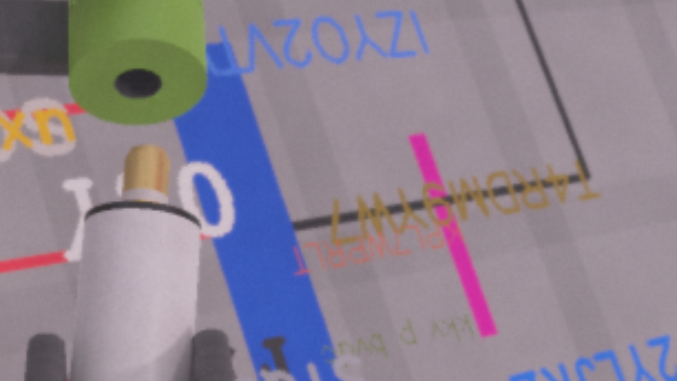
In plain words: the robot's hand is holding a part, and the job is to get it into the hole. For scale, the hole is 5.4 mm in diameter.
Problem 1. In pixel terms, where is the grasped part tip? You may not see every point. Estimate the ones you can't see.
(148, 151)

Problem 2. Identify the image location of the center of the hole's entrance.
(138, 84)

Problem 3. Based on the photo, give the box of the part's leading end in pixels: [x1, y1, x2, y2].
[130, 144, 165, 159]

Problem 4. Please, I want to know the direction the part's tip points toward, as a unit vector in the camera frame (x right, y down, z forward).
[0.07, -0.95, 0.29]

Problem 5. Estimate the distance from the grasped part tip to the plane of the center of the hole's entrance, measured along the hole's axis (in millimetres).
12.1 mm

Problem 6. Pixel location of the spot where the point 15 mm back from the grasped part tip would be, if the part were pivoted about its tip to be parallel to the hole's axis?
(151, 268)

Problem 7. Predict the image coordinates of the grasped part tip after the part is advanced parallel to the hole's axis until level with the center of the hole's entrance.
(145, 66)

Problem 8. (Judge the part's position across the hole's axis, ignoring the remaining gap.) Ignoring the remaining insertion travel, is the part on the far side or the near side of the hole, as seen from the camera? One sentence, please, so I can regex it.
It is on the near side.

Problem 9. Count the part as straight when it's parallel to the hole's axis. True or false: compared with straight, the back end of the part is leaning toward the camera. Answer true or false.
false

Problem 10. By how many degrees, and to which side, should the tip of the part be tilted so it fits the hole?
5.7° to the left

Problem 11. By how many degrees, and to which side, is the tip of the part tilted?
5.7° to the right
